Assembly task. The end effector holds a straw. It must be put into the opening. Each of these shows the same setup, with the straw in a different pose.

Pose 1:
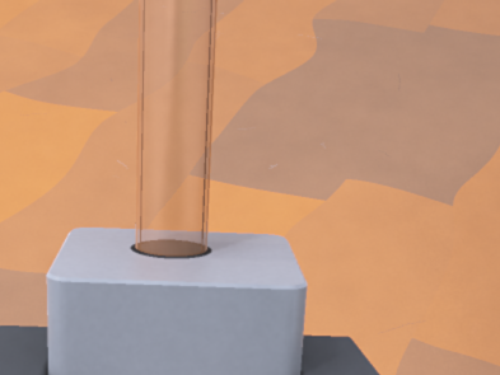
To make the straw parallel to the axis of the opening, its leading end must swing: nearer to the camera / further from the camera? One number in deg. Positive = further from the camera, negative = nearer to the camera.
0.0

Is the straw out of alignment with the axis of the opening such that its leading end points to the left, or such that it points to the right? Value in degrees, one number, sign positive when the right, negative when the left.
0.0
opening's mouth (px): (171, 248)
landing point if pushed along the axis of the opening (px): (171, 248)

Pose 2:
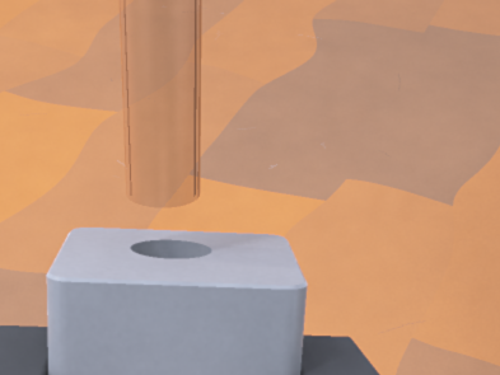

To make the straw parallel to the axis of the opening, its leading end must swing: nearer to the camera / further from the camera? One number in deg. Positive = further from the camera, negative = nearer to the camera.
-12.6

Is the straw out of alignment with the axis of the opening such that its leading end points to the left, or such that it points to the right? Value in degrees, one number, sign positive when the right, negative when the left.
2.0
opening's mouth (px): (171, 248)
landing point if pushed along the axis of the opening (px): (161, 251)

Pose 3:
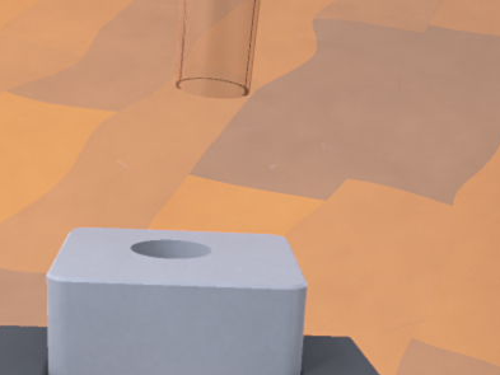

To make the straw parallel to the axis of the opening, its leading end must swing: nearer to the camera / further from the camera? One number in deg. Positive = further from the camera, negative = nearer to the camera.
-10.5

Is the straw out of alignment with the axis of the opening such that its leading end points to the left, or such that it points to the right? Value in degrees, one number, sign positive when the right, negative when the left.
-2.8
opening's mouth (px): (171, 248)
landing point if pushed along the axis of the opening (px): (205, 250)

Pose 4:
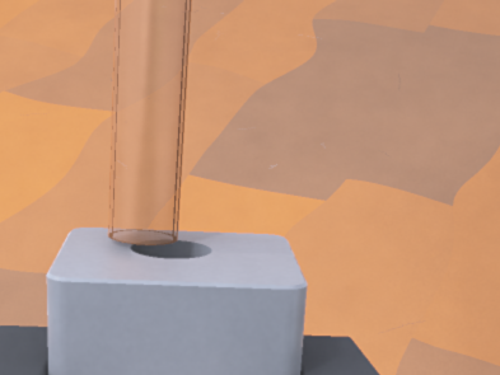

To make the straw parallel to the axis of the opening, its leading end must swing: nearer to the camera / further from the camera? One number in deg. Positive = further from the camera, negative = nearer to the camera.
0.3

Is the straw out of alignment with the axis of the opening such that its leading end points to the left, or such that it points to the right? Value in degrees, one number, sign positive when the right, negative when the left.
-1.6
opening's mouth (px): (171, 248)
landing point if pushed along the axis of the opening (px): (142, 242)
